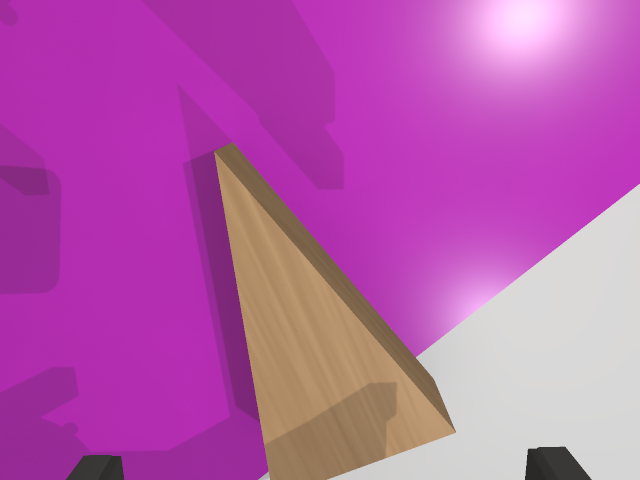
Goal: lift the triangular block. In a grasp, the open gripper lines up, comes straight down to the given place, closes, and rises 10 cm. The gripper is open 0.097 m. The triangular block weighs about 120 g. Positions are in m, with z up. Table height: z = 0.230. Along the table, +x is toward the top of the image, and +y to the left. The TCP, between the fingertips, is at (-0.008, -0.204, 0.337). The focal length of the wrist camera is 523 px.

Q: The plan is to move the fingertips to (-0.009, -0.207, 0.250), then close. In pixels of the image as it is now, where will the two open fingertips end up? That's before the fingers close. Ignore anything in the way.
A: (208, 327) and (447, 323)

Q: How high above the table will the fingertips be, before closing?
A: 0.020 m

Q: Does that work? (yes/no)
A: yes
